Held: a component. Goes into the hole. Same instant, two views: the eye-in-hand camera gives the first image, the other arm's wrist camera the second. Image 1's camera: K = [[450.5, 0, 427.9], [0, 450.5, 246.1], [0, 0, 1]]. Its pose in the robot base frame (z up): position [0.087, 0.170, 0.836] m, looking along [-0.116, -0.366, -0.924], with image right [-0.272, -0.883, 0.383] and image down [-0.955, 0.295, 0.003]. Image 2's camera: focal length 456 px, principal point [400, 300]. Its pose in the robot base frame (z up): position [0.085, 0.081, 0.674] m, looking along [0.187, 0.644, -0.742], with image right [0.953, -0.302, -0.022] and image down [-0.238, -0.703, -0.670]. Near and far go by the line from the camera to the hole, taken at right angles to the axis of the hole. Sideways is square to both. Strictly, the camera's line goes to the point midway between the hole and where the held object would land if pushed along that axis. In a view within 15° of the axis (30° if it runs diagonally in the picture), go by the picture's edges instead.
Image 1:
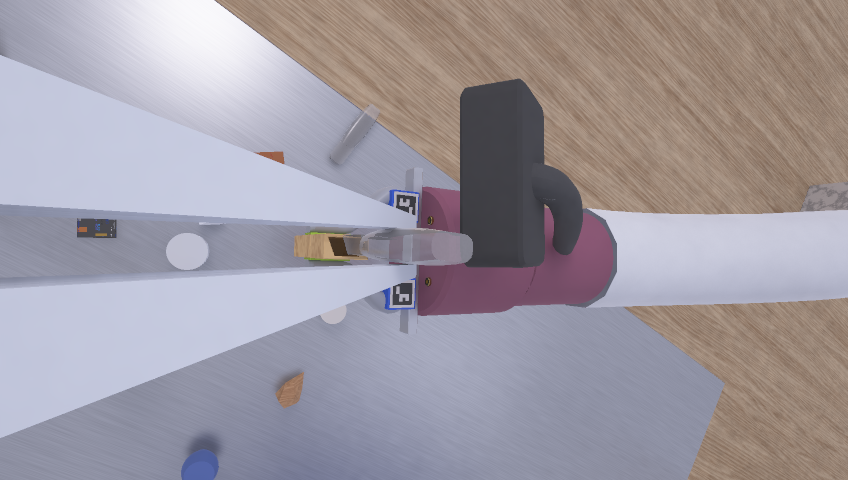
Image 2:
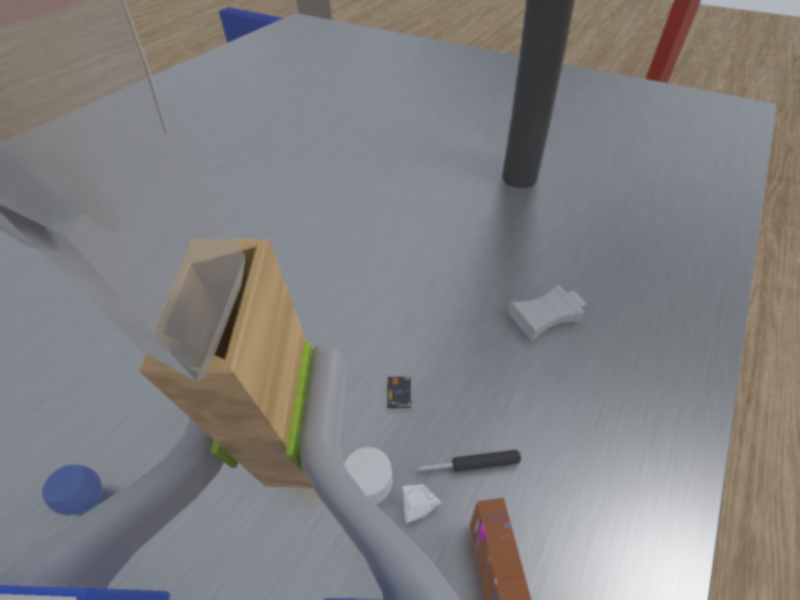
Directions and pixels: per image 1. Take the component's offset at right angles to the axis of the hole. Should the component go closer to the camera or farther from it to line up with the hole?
Closer

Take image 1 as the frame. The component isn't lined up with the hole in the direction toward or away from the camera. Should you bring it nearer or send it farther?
Nearer

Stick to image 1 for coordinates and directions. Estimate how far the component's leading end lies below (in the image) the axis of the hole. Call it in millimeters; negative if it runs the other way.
-0.3

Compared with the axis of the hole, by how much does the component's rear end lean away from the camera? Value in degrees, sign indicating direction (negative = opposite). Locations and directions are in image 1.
0

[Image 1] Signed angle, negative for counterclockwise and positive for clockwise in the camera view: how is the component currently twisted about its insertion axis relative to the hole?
4°
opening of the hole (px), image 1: [347, 247]
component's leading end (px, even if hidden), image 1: [357, 246]
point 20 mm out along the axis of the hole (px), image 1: [363, 247]
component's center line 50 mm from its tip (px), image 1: [405, 246]
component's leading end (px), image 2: [200, 325]
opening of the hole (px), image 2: [209, 297]
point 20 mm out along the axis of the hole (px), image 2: [133, 175]
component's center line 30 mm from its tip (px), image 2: [39, 100]
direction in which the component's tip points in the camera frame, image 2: [0.02, 0.58, 0.82]
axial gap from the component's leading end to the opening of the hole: 0.5 mm
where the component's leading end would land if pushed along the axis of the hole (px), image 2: [202, 327]
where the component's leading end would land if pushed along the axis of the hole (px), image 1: [356, 246]
